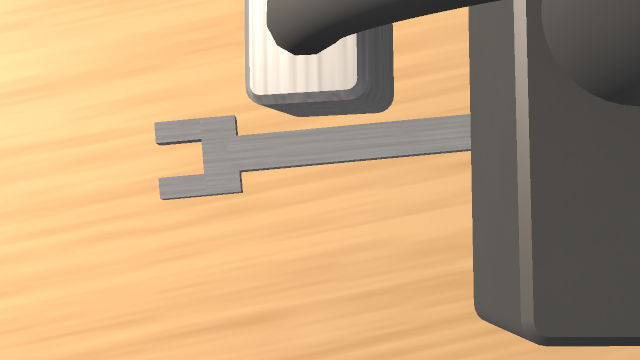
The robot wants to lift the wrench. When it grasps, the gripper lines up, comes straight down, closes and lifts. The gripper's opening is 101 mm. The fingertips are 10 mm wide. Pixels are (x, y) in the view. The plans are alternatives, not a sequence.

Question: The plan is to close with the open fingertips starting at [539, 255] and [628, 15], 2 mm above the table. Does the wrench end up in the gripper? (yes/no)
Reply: no

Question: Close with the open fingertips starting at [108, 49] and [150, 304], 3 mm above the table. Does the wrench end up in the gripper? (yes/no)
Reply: no

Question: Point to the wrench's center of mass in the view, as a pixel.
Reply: [347, 144]

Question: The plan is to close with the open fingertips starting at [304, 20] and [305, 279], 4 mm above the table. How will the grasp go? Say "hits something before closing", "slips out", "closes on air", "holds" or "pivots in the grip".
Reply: holds

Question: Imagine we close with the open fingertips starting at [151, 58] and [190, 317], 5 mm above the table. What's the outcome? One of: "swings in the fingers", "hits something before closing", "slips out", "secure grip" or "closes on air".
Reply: secure grip

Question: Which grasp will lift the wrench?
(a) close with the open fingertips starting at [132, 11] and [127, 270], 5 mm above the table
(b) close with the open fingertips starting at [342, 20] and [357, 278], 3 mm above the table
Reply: (b)
